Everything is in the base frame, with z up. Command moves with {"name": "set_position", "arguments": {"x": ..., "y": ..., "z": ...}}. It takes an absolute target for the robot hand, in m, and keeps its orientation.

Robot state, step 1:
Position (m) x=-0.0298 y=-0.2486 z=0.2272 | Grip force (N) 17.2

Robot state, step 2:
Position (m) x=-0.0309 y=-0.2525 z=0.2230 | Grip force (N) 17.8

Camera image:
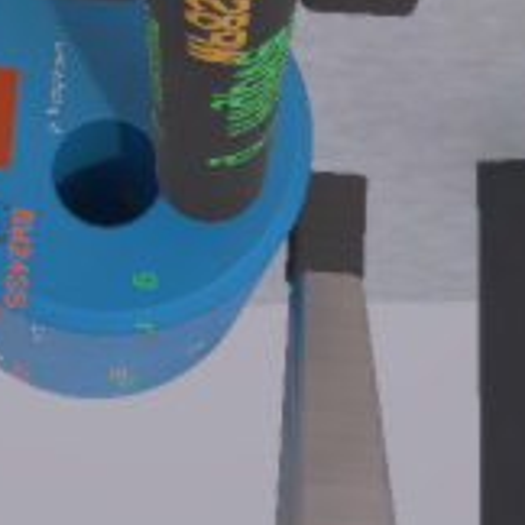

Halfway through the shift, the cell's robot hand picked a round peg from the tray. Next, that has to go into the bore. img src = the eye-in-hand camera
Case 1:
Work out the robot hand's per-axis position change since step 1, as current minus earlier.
x=-0.0011 y=-0.0039 z=-0.0042
